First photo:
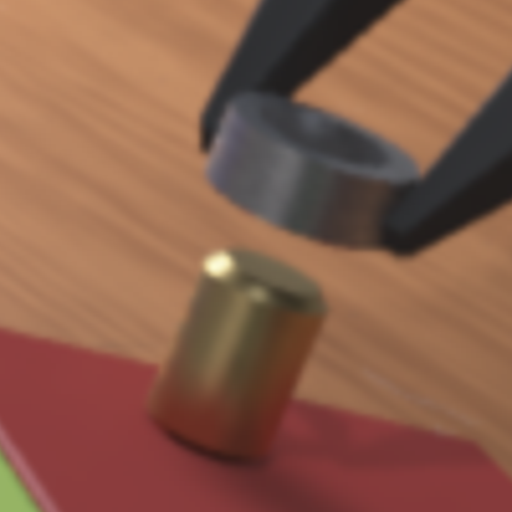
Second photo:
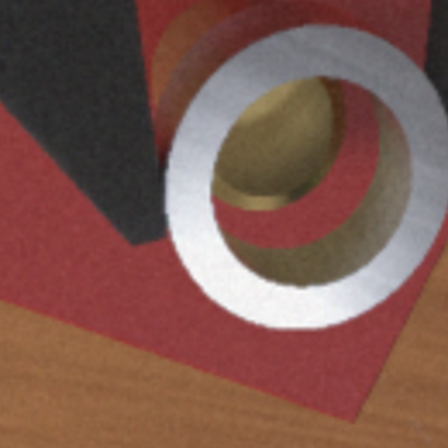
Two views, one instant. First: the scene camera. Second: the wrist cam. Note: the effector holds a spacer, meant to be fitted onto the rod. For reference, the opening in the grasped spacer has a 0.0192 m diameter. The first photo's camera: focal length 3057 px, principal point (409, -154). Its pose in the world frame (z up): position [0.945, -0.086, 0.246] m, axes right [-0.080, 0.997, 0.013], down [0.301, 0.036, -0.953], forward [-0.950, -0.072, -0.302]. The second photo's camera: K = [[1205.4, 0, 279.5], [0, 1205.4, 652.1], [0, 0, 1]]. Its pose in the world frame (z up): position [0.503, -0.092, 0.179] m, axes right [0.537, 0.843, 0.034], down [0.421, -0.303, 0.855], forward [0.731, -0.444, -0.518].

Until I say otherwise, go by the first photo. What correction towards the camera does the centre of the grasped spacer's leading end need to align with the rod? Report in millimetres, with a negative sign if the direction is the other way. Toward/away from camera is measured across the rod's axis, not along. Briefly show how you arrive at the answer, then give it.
The first photo: leading end at (298, 206), rod at (273, 271)
The second photo: leading end at (286, 152), rod at (268, 128)
Let g be the gap along the axis, d the offset away from the first photo's camera, and s the offset to the right in the first photo
s ≈ -0.3 mm
In the first photo it looks 9.3 mm out along the axis: 0.97 g + 0.25 d = 9.3
In the second photo it looks 2.8 mm out along the axis: 0.31 g - 0.94 d + 0.14 s = 2.8
Solving: g = 9.6 mm, d = 0.1 mm
Answer: 0.1

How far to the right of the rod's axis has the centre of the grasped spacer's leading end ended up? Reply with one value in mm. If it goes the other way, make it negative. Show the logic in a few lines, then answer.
Leading end at (298, 206), rod at (273, 271)
Gap along the axis ≈ 9.5 mm
Pushed straight on, it lands at (271, 270)
Its miss has a component of 2.2 px to the left
Scale that way ≈ 7.42 px/mm
Offset = 2.2 / 7.42 = 0.3 mm
Answer: -0.3

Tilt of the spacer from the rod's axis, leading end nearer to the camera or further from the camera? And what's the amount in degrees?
Further, 3°
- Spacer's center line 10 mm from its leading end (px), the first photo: (324, 139)
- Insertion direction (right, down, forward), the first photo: [-0.39, 0.92, 0.11]
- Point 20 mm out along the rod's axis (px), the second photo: (316, 182)
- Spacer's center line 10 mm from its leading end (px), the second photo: (311, 186)
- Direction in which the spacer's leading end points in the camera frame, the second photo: [-0.23, -0.62, 0.75]
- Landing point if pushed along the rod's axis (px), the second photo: (265, 128)
